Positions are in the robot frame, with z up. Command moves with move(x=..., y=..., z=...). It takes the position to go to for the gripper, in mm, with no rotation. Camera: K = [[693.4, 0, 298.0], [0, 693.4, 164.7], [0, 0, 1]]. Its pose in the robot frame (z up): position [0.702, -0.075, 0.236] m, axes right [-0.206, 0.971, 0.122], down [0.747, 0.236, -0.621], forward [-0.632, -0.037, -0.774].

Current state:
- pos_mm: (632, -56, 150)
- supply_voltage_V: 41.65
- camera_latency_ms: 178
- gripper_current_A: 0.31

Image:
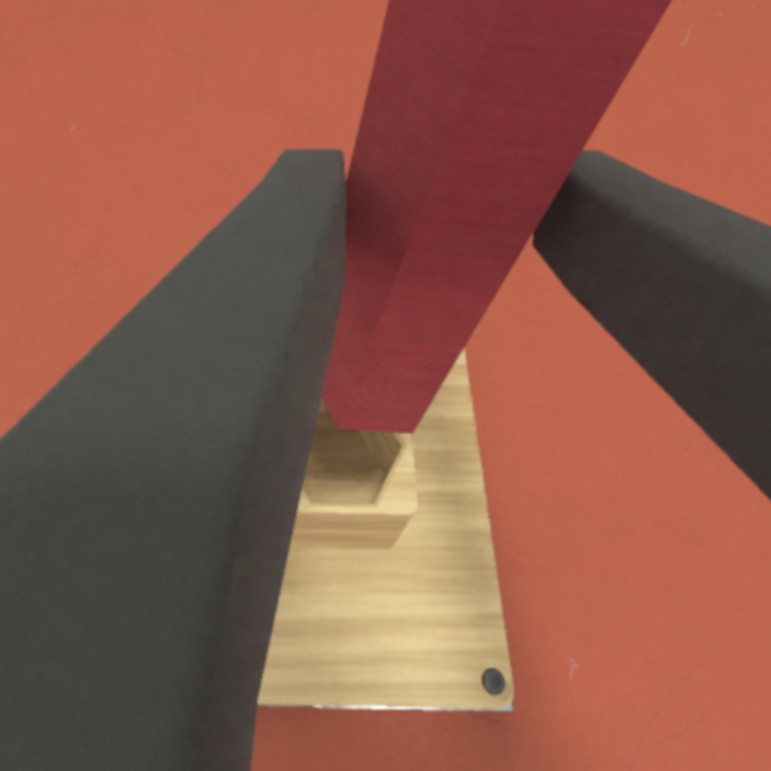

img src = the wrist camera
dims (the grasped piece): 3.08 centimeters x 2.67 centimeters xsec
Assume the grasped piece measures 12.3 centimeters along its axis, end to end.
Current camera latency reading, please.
178 ms
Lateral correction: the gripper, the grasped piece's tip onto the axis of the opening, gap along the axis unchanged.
move(x=637, y=-60, z=150)
